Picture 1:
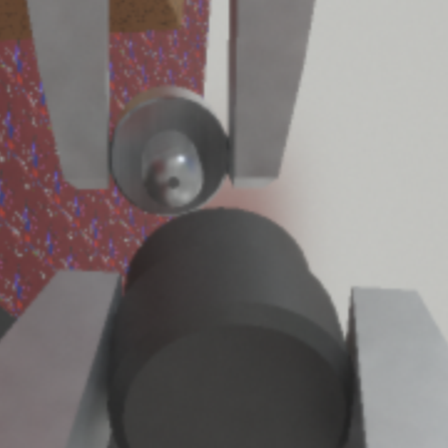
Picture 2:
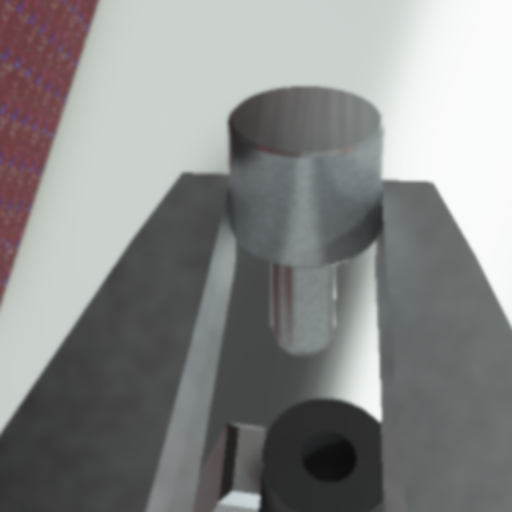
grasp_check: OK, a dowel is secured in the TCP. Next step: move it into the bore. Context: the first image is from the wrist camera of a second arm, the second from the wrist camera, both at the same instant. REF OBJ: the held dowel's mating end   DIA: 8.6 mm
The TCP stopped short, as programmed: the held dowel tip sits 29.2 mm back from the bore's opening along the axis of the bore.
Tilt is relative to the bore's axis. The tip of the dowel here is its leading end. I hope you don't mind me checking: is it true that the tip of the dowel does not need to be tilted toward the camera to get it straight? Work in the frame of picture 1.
Yes

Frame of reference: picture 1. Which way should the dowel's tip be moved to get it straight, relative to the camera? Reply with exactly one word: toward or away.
away

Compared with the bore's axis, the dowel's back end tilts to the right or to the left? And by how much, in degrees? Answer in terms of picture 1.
1 degree left
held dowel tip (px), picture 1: (173, 182)
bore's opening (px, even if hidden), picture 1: (217, 290)
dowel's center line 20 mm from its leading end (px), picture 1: (169, 158)
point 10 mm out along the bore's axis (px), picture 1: (212, 249)
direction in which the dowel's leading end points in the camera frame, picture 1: [0.00, 0.27, -0.96]
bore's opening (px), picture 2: (328, 456)
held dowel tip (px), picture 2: (302, 348)
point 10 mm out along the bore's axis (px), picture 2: (330, 423)
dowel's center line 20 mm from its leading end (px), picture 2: (304, 228)
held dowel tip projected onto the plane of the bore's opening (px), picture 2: (302, 454)
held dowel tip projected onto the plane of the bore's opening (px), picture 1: (181, 290)
